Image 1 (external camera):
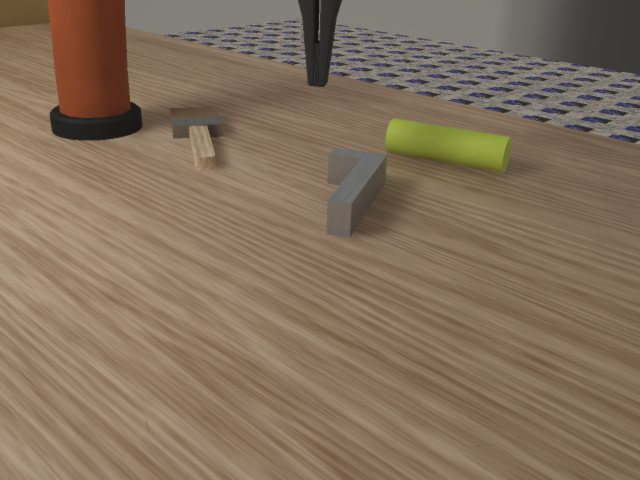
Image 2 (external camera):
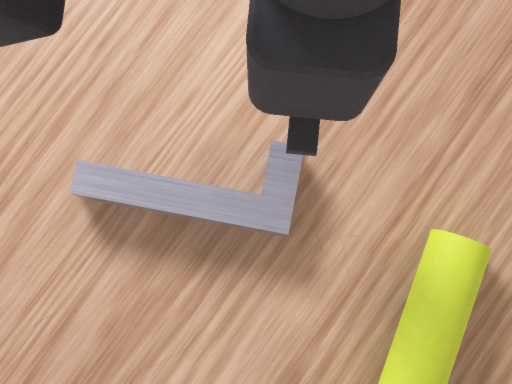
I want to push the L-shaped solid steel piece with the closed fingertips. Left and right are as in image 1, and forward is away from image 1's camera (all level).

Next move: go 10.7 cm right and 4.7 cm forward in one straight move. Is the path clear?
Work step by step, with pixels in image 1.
Path of the gripper's tip: [317, 85] to [439, 76]
Height above the table: 8.1 cm to 8.1 cm
Nothing is in the way.
Answer: Yes
